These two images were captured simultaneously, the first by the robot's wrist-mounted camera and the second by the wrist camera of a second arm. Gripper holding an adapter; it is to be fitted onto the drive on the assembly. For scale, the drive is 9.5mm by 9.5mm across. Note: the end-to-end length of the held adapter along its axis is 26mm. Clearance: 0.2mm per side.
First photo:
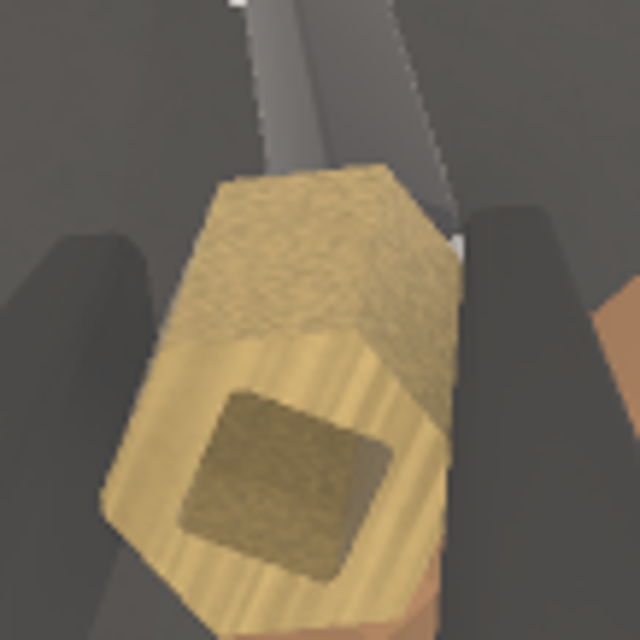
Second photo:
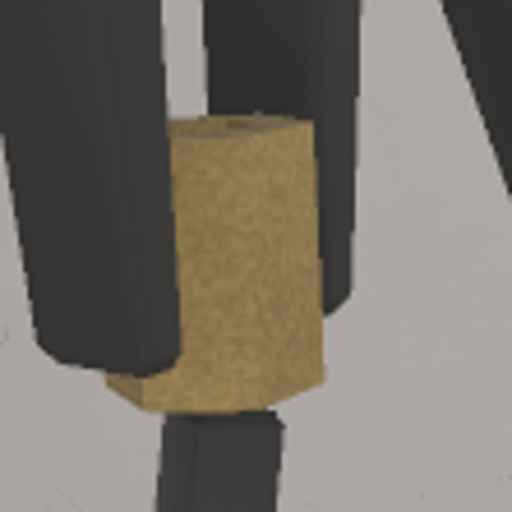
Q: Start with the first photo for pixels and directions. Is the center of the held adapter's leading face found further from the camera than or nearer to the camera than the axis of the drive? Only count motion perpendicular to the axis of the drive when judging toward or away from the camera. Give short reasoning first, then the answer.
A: The first photo: leading end at [324, 300], drive at [373, 261]
The second photo: leading end at [214, 387], drive at [225, 403]
Let g be the gap along the axis, d the offset away from the first photo's camera, and s the offset to the right in the first photo
s ≈ -3.8 mm
In the first photo it looks 1.8 mm out along the axis: 0.44 g + 0.9 d + 0.03 s = 1.8
In the second photo it looks 1.5 mm out along the axis: 0.98 g - 0.1 d + 0.15 s = 1.5
Solving: g = 2.2 mm, d = 1.0 mm
So: Further
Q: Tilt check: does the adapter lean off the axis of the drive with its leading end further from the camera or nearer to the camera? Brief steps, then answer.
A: Leading end at [324, 300]
20 mm back along its center line: [294, 441]
If it were straight, that would be at [351, 451]
The difference has a component of 19.0 px nearer to the camera
At about 14.69 px/mm, that's 19.0 / 14.69 = 1.3 mm
Its back end leans asin(1.3 / 20) = 4° that way, so its leading end points further from the camera
So: Further
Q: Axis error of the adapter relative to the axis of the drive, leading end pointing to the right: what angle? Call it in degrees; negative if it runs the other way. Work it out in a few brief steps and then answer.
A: Leading end at [324, 300]
20 mm back along its center line: [294, 441]
If it were straight, that would be at [351, 451]
The difference has a component of 53.6 px to the left
At about 17.07 px/mm, that's 53.6 / 17.07 = 3.1 mm
Its back end leans asin(3.1 / 20) = 9° that way, so its leading end points to the right
So: 9
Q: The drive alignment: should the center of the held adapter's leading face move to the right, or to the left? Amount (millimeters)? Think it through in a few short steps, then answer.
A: Leading end at [324, 300], drive at [373, 261]
Gap along the axis ≈ 2.2 mm
Pushed straight on, it lands at [321, 286]
Its miss has a component of 56.0 px to the left
Scale that way ≈ 14.82 px/mm
Offset = 56.0 / 14.82 = 3.8 mm
So: Right, 3.8 mm
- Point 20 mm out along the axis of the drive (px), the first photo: [406, 404]
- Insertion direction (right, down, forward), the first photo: [-0.16, -0.42, 0.89]
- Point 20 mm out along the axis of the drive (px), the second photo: [244, 205]
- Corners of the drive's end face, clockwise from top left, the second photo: [173, 395], [244, 396], [277, 411], [204, 410]
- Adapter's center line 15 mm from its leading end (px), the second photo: [206, 236]
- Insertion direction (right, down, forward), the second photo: [-0.09, 0.99, -0.10]
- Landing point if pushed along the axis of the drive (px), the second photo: [212, 408]
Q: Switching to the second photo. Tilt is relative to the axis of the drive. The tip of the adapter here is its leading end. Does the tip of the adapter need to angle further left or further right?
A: Further left
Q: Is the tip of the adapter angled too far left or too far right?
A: Too far right
